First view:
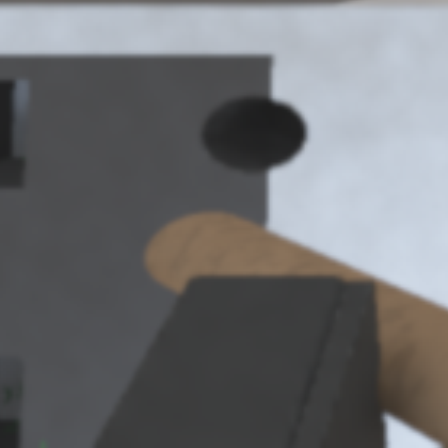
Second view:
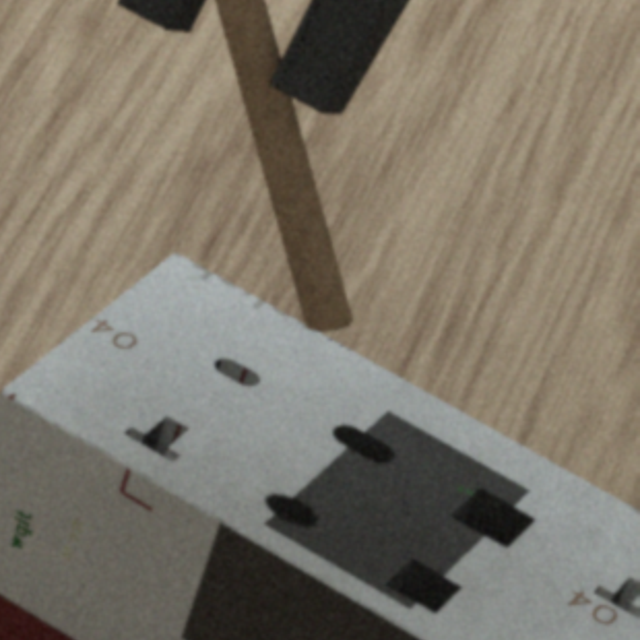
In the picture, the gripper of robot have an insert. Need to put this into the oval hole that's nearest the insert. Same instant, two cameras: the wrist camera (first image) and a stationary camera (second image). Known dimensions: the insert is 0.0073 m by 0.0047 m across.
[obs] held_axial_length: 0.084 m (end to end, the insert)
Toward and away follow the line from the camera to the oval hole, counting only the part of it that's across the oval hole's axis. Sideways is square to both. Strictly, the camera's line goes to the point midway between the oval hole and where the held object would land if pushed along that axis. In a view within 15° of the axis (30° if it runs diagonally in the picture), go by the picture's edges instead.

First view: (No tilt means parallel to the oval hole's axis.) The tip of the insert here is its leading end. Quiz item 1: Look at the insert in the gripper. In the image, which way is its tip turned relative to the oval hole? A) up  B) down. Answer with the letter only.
A
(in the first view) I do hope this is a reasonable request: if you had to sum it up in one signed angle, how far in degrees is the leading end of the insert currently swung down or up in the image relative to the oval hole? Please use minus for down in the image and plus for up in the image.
+15°
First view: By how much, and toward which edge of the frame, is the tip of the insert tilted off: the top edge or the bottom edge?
15° toward the top edge
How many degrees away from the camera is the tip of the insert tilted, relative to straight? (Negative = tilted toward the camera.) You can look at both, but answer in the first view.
31°
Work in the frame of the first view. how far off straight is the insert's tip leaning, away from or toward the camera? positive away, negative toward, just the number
+31°
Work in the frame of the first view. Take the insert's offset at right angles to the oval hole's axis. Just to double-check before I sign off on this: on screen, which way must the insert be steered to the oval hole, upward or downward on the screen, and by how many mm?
Upward, 5 mm
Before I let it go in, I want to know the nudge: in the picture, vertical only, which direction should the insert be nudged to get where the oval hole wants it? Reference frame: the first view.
Up
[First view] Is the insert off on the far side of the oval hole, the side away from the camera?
No
